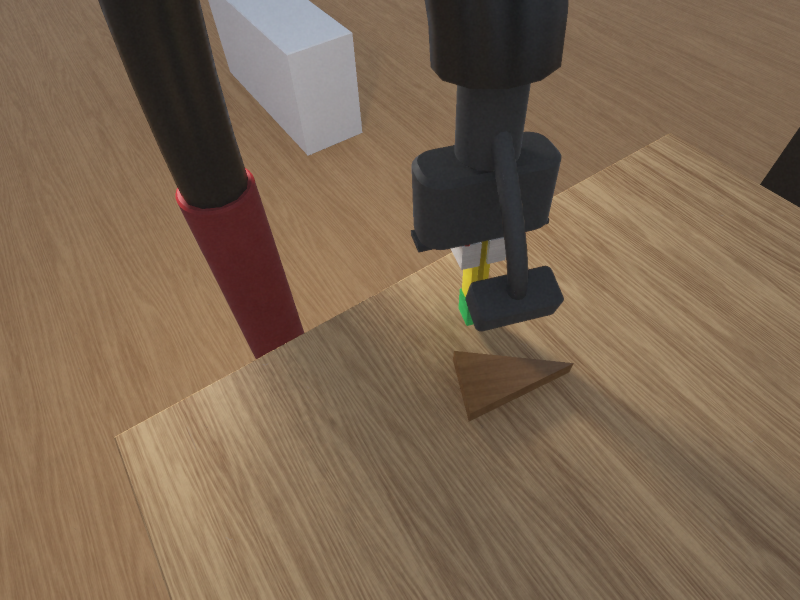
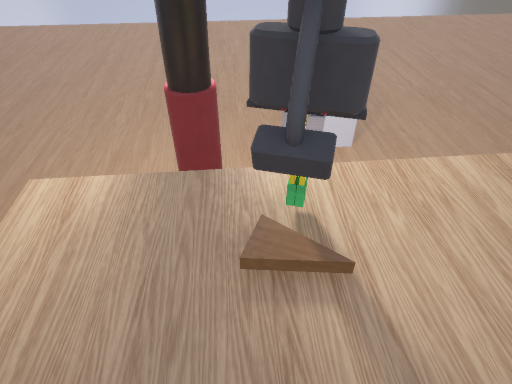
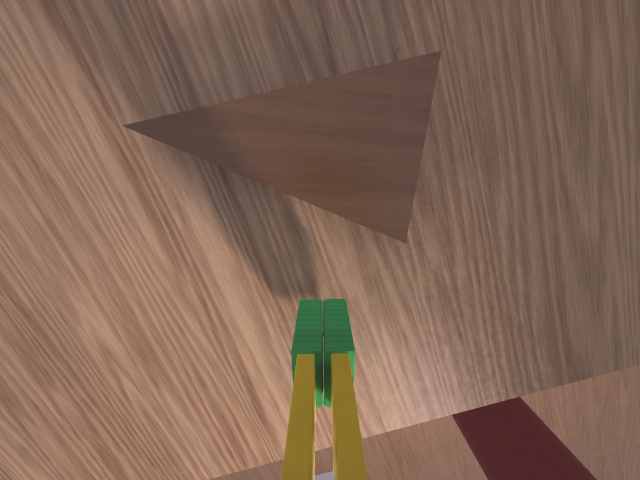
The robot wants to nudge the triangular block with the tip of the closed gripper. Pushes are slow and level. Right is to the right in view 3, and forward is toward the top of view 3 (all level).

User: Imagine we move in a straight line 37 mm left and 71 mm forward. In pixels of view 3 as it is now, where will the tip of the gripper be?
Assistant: (216, 140)

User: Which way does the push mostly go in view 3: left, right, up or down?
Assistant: up

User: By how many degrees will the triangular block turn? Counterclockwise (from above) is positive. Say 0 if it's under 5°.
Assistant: -24

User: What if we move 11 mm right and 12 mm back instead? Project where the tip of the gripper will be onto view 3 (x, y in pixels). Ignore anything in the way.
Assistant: (348, 348)
